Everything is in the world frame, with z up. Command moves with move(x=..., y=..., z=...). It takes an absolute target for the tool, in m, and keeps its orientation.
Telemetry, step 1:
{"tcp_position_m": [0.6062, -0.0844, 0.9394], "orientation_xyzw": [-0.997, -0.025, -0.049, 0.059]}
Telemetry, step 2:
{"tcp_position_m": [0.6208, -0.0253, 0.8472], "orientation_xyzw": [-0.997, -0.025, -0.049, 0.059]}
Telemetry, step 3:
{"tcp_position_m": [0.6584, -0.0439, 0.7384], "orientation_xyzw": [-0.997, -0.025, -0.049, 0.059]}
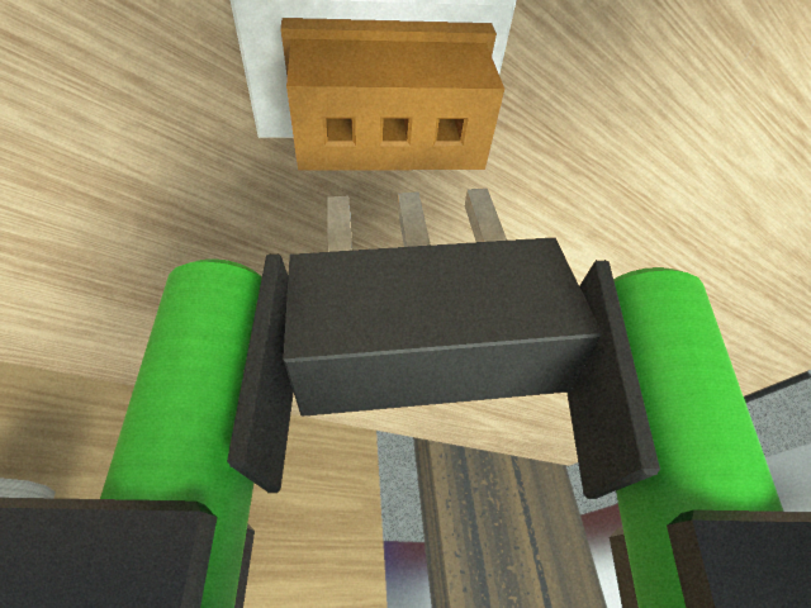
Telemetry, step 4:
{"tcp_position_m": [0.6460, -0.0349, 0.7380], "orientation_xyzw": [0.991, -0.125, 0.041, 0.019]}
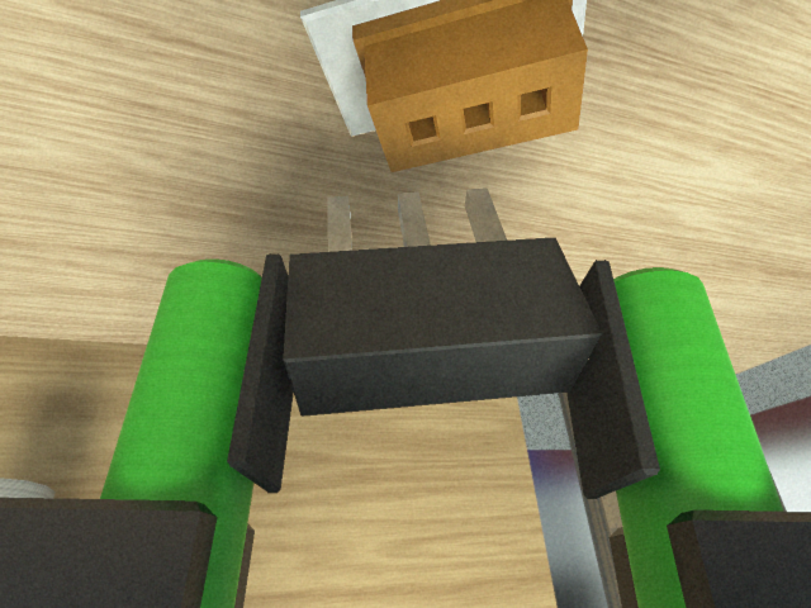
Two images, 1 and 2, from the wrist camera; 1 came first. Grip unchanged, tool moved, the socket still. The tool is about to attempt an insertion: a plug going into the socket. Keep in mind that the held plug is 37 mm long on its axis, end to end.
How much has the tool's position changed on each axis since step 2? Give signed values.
[0.0252, -0.0096, -0.1092]
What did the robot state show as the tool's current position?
[0.6460, -0.0349, 0.7380]
